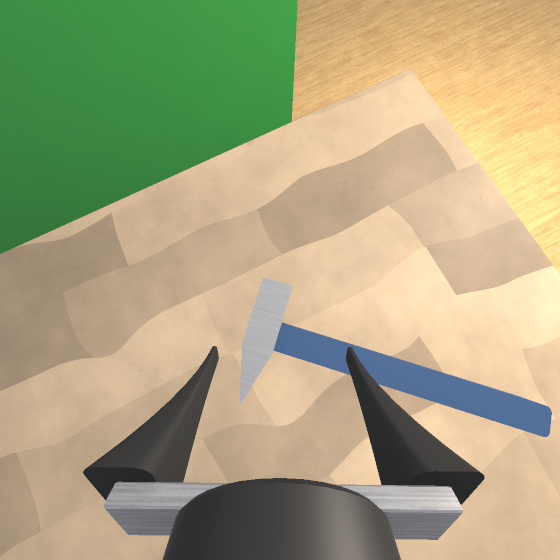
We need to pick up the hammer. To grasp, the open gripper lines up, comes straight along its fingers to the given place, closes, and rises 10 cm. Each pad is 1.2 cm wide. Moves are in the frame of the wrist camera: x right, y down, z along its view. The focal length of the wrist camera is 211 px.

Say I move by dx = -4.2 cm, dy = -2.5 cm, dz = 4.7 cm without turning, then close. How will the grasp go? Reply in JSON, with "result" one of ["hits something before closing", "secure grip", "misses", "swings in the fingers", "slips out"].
{"result": "hits something before closing"}
